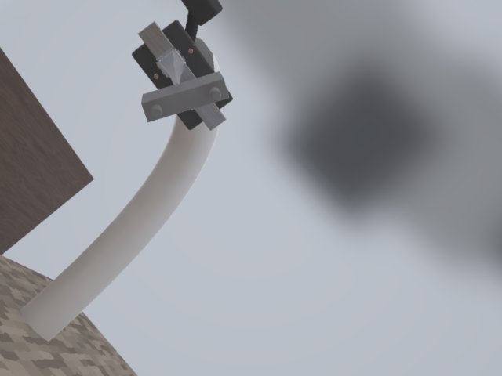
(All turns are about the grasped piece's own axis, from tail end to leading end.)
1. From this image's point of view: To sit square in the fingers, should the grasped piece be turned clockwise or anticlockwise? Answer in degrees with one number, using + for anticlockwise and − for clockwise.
19
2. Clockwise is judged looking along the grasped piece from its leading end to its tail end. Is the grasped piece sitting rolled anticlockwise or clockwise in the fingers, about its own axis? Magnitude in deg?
clockwise, 19°
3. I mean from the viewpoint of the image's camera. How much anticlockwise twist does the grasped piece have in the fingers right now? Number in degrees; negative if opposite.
-19
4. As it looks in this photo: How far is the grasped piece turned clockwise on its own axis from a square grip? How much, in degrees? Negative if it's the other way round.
19
